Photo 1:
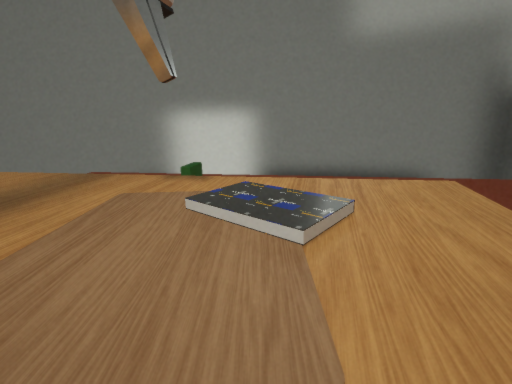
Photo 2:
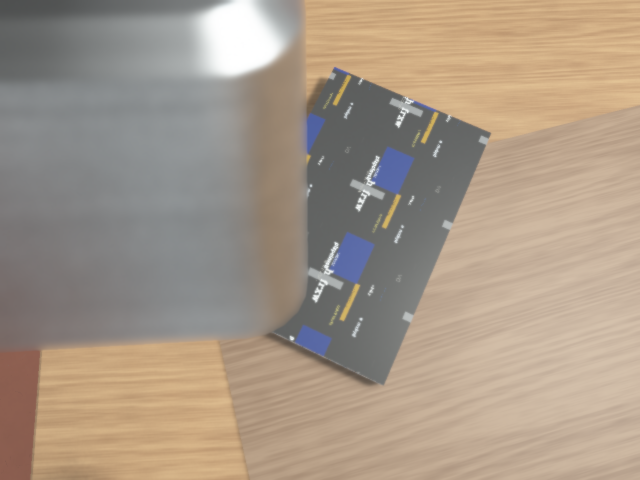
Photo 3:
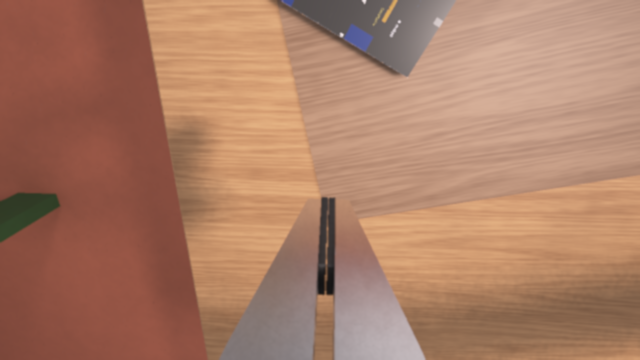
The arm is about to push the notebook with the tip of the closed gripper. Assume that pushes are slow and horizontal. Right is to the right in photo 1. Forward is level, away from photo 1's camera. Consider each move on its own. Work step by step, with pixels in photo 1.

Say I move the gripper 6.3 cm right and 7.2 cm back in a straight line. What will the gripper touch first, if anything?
Path of the gripper's tip: (168, 80) to (216, 67)
Height above the table: 13.2 cm to 13.2 cm
Nothing is in the way.
Answer: Nothing

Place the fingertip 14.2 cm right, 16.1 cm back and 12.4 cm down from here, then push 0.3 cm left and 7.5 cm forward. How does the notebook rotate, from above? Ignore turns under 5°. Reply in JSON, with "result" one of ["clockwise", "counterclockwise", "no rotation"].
Center of mass: (266, 204)
Path: (330, 244) to (306, 208)
Looking along the push, its line passes 3.5 cm right of the center of mass.
Pushing on the right turns it counterclockwise.
Answer: {"result": "counterclockwise"}

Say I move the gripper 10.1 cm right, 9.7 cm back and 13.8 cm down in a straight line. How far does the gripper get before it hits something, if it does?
Path of the gripper's tip: (168, 80) to (265, 228)
Height above the table: 13.2 cm to -0.6 cm
After 16.7 cm, a finger hits the notebook at (241, 203).
Answer: About 16.7 cm

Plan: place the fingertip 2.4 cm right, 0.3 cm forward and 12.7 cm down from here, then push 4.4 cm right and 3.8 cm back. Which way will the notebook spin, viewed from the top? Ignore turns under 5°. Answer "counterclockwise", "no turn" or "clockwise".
Center of mass: (266, 204)
Path: (200, 190) to (233, 198)
The line of the push goes through the center of mass.
That leaves almost no lever to turn it.
Answer: no turn

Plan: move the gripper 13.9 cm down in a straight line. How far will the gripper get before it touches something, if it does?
Path of the gripper's tip: (168, 80) to (181, 201)
Height above the table: 13.2 cm to -0.7 cm
After 13.0 cm, a finger hits the table at (175, 195).
Answer: About 13.0 cm

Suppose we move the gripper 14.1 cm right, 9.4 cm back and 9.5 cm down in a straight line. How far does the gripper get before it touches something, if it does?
Path of the gripper's tip: (168, 80) to (311, 179)
Height above the table: 13.2 cm to 3.7 cm
Nothing is in the way.
Answer: All the way

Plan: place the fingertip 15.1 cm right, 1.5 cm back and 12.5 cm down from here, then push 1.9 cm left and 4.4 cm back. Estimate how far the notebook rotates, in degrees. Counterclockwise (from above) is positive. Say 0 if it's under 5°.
Center of mass: (266, 204)
Path: (306, 189) to (295, 201)
Looking along the push, its line passes 2.5 cm left of the center of mass.
Pushing on the left turns it clockwise.
Answer: -14

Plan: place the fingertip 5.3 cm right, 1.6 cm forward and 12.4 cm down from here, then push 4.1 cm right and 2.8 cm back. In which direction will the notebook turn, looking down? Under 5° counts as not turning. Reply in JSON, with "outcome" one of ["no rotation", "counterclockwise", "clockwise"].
Center of mass: (266, 204)
Path: (224, 185) to (257, 190)
Looking along the push, its line passes 3.9 cm left of the center of mass.
Pushing on the left turns it clockwise.
Answer: {"outcome": "clockwise"}
